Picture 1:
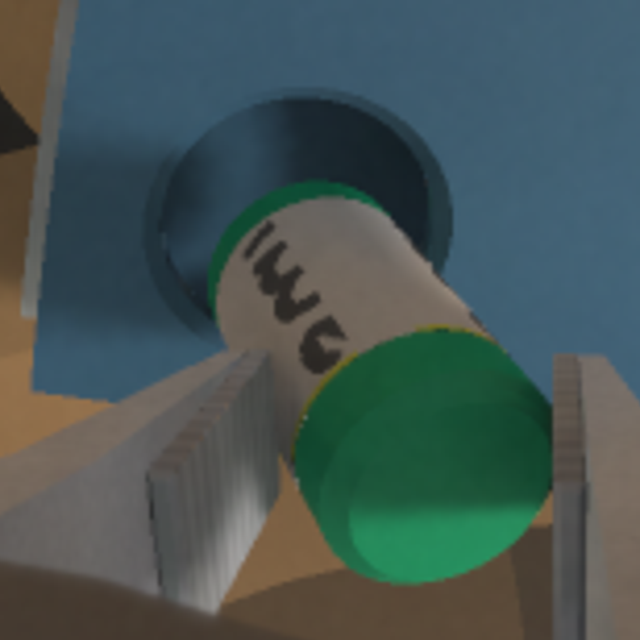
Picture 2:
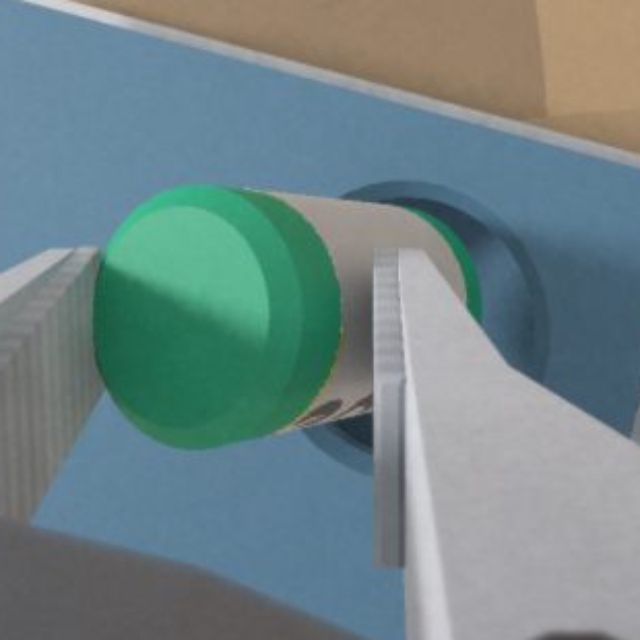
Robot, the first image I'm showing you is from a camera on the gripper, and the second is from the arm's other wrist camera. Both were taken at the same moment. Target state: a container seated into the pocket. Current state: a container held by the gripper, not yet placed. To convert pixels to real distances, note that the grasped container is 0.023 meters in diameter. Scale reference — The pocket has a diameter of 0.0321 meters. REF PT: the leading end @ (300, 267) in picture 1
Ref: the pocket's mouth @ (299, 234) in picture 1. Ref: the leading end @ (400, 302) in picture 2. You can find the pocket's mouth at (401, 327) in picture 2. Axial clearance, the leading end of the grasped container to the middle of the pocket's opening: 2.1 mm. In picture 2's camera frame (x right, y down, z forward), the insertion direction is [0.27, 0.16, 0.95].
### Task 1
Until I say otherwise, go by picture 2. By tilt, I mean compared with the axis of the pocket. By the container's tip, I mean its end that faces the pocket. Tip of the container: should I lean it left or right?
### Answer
Left.
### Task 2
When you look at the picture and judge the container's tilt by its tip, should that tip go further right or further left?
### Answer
The tip should go further left.
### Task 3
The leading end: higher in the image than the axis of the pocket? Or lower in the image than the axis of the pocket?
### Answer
Higher
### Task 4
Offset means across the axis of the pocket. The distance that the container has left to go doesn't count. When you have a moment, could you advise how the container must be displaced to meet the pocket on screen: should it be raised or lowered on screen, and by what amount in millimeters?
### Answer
Lowered, 3 mm
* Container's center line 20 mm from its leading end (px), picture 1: (358, 355)
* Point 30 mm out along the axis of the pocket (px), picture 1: (327, 382)
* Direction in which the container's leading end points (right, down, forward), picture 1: [-0.46, -0.39, 0.80]
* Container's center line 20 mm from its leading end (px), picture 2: (316, 307)
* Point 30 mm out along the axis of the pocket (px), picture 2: (326, 342)
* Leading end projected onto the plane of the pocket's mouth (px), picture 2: (404, 302)
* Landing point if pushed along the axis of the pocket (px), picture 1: (299, 258)
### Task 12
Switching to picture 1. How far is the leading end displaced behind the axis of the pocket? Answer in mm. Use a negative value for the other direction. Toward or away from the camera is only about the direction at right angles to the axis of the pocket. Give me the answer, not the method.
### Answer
3
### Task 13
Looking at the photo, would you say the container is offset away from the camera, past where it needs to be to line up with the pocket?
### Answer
Yes
